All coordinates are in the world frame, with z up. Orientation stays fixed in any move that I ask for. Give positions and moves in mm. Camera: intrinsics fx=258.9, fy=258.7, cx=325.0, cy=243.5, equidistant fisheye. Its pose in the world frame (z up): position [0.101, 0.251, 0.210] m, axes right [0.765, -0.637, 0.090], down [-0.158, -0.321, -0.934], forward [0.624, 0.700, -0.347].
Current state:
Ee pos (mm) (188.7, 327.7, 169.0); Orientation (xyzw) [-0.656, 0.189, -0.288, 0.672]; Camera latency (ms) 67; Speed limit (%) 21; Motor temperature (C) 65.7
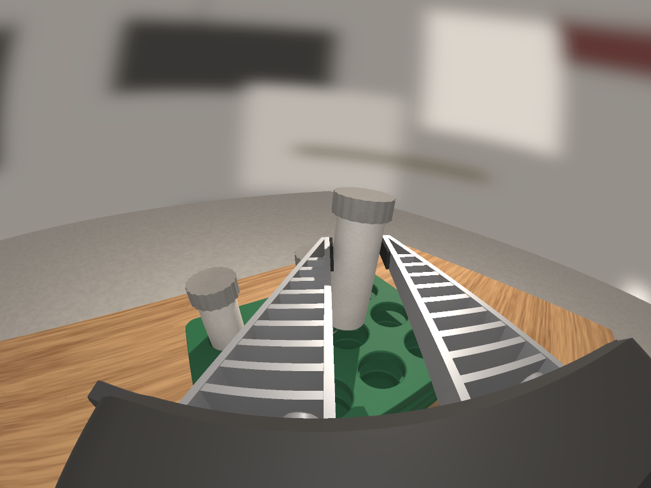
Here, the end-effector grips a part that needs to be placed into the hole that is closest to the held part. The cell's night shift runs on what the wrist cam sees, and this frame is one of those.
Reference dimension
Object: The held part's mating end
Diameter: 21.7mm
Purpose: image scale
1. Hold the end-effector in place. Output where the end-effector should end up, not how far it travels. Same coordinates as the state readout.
(188.7, 327.7, 169.0)
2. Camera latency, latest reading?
67 ms
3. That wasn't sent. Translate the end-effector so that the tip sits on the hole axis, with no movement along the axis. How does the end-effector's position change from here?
(-1.1, -3.8, -0.1)
